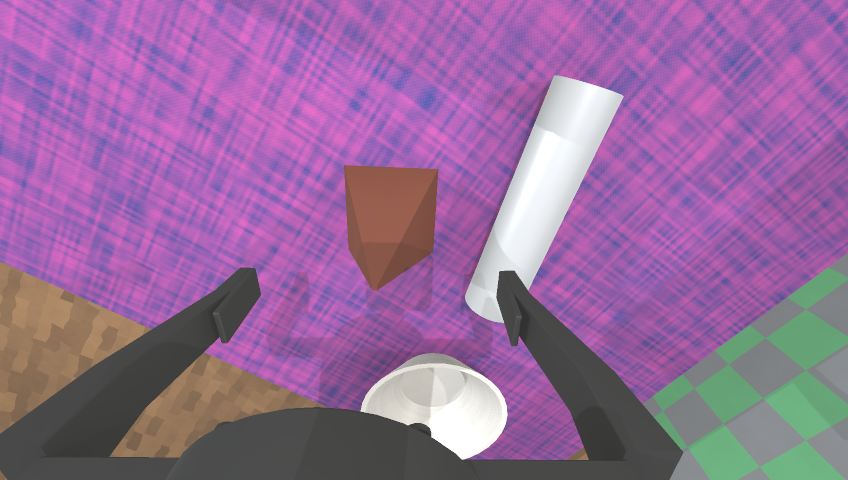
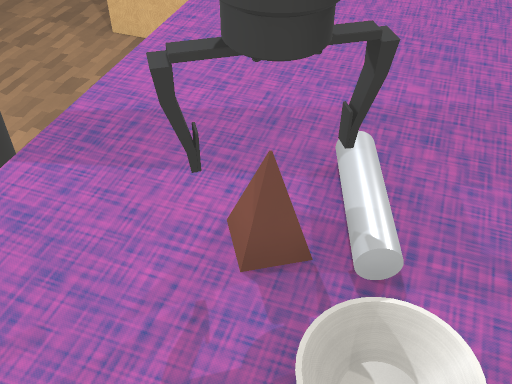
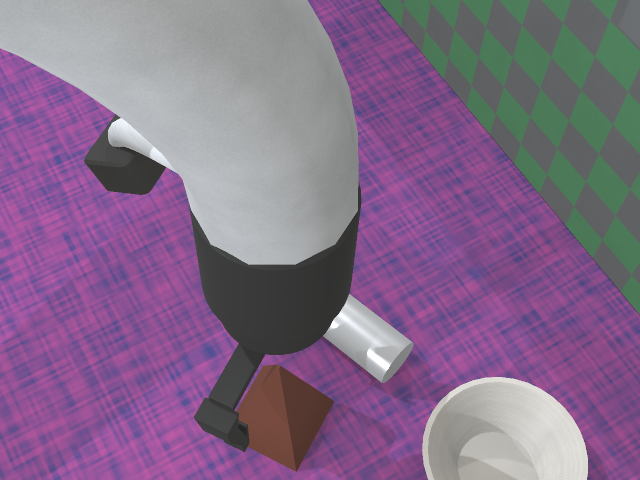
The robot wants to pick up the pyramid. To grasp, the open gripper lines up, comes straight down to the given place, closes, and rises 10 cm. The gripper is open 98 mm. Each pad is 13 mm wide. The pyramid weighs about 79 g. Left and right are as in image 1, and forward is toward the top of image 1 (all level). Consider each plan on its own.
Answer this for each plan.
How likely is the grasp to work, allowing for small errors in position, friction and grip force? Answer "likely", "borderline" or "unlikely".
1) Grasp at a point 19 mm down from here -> likely
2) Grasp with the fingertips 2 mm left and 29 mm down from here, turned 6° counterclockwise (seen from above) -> likely
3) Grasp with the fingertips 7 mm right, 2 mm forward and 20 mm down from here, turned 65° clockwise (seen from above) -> borderline
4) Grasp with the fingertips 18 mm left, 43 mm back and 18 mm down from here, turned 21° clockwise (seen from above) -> unlikely
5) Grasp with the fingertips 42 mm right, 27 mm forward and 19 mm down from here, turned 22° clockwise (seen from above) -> unlikely
